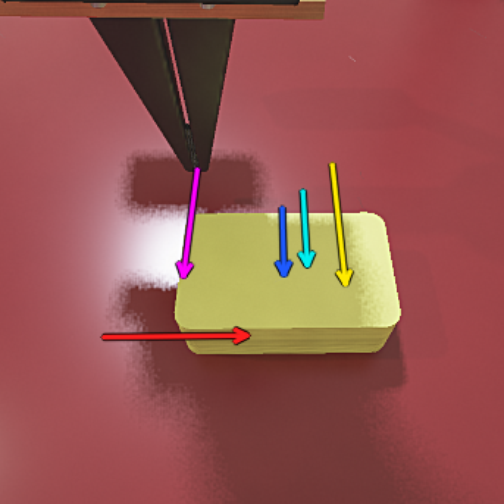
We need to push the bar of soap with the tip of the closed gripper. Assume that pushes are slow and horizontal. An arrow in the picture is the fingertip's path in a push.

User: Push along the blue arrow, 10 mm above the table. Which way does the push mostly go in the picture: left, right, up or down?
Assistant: down

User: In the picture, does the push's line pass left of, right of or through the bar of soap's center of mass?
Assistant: Through it

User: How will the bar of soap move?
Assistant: It slides along with almost no turn.
